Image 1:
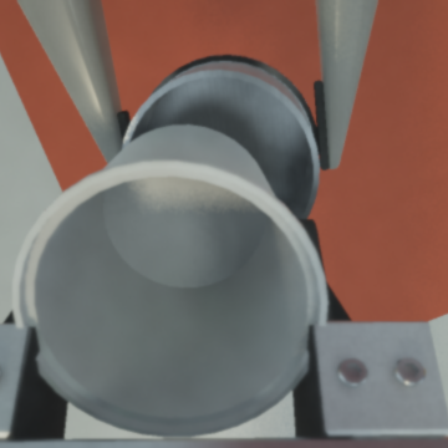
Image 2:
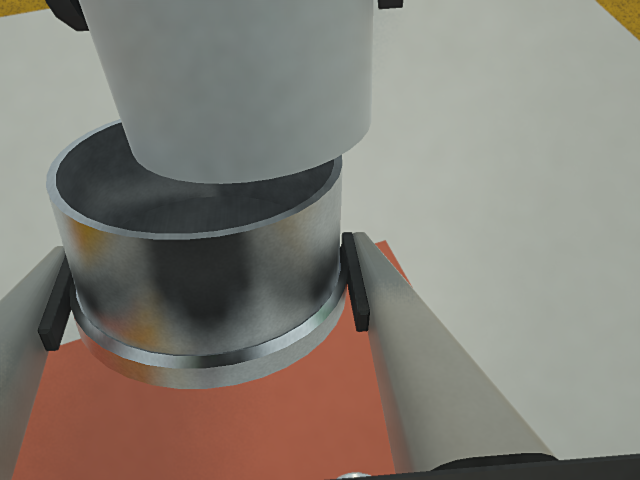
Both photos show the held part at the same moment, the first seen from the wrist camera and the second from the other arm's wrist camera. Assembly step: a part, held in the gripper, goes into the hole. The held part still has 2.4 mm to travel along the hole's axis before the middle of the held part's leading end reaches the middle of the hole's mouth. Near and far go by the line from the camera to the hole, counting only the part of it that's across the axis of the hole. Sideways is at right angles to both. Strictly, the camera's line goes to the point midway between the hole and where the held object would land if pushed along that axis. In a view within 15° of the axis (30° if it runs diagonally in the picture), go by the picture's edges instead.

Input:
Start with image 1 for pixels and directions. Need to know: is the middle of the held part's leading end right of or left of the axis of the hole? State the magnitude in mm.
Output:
Left, 4.0 mm
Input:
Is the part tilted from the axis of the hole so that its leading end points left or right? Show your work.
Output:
Leading end at (185, 213)
30 mm back along its center line: (177, 268)
If it were straight, that would be at (161, 268)
The difference has a component of 14.9 px right
At about 5.74 px/mm, that's 14.9 / 5.74 = 2.6 mm
Its tail end leans asin(2.6 / 30) = 5° that way, so its leading end points left
So: Left
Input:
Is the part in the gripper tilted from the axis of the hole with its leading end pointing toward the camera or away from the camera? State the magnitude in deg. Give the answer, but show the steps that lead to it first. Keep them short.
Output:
If it were straight, the part would be seen about 20° from end-on
It's seen about 19° from end-on
Its tail end leans 20 - 19 = 1° toward the camera, so its leading end points away from the camera
So: Away, 1°
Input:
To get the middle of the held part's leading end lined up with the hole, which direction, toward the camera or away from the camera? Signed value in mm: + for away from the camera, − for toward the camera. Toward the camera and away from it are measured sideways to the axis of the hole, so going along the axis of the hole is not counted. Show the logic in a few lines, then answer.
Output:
Image 1: leading end at (185, 213), hole at (218, 177)
Image 2: leading end at (252, 125), hole at (199, 158)
Let g be the gap along the axis, d the offset away from image 1's camera, and s the offset to the right in image 1
s ≈ -4.0 mm
In image 1 it looks 9.7 mm out along the axis: 0.27 g + 0.96 d + 0.06 s = 9.7
In image 2 it looks 4.5 mm out along the axis: 0.9 g + 0.36 d + 0.27 s = 4.5
Solving: g = 2.3 mm, d = 9.7 mm
So: -9.7
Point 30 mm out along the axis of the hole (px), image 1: (203, 223)
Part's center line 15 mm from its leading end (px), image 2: (237, 30)
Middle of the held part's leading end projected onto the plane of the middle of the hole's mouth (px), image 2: (253, 138)
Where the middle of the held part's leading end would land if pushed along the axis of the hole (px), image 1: (187, 209)
